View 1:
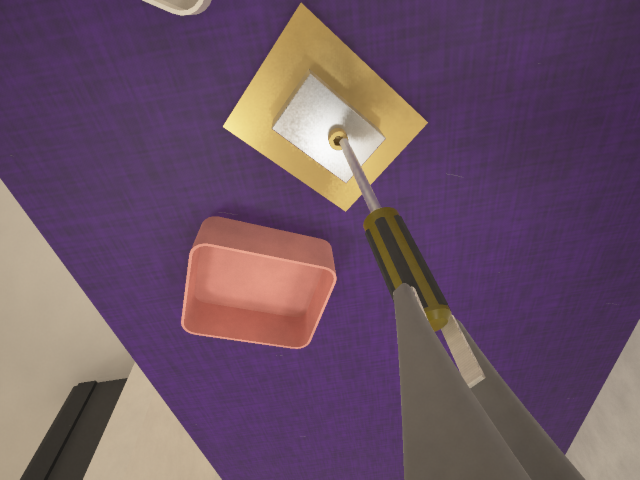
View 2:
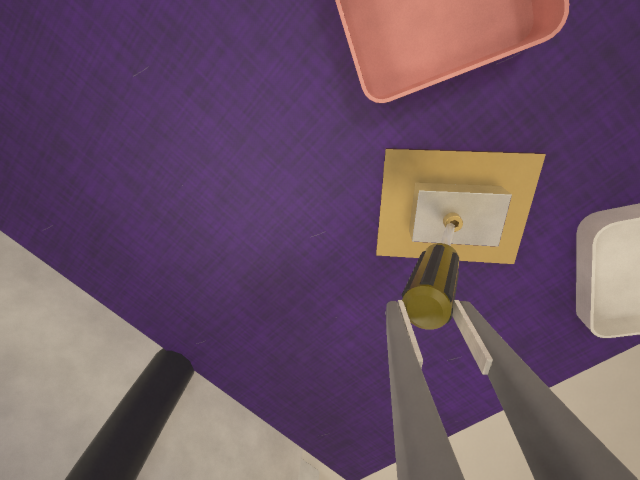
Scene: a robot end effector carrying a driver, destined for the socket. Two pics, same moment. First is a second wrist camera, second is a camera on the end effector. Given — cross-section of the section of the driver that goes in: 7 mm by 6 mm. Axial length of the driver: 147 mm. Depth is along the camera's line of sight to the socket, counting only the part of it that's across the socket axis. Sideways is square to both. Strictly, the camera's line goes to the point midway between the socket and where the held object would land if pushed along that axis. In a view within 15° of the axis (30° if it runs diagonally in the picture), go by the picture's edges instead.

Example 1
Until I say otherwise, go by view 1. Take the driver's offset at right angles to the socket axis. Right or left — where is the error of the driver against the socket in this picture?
Right
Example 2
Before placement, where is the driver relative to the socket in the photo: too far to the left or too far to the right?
It's too far to the right.
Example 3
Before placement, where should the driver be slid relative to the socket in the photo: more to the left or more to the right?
It should be slid more to the left.
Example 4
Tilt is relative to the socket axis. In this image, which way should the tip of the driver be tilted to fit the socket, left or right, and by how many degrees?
Right, 3 degrees
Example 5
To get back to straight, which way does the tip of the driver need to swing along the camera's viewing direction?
Away from the camera
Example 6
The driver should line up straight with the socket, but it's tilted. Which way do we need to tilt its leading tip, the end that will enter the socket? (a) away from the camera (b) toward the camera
a
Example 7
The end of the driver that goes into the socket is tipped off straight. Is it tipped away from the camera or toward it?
toward
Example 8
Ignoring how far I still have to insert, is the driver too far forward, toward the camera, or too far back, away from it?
It's too far back.
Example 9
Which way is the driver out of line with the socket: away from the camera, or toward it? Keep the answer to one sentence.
It is out of line away from the camera.
